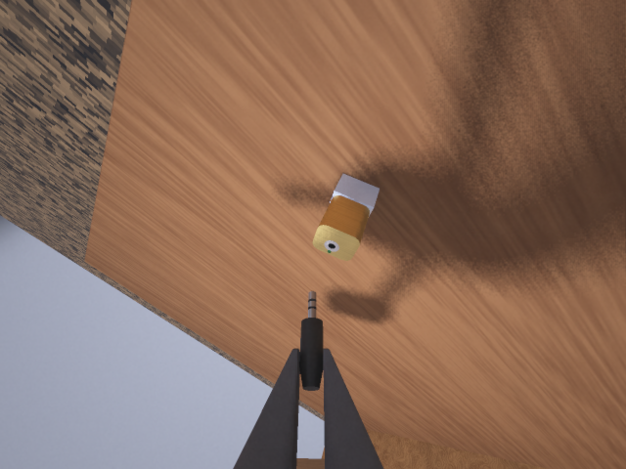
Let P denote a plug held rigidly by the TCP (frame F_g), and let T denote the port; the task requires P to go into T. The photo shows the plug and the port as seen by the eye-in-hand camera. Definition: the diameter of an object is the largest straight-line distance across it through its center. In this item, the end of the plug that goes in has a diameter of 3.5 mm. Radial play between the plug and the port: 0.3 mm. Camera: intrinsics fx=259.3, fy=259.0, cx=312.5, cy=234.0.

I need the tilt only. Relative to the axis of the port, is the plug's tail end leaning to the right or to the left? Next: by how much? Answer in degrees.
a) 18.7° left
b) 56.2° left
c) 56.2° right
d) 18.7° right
d

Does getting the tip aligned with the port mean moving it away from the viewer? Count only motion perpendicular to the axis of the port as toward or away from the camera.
yes

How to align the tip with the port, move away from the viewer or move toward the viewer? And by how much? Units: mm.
away, 3.4 mm

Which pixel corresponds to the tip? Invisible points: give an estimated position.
(312, 292)

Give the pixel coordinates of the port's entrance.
(331, 246)

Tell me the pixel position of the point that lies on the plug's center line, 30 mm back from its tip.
(311, 364)

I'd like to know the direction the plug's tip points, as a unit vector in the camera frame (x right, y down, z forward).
[0.01, -0.72, 0.70]

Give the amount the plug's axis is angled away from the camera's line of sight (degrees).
58.5°

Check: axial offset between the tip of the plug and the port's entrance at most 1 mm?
no

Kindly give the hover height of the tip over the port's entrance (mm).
31.9 mm

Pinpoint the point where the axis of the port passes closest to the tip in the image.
(311, 295)

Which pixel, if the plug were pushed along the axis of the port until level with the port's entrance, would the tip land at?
(333, 242)

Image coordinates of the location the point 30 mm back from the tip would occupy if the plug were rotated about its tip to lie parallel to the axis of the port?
(284, 359)
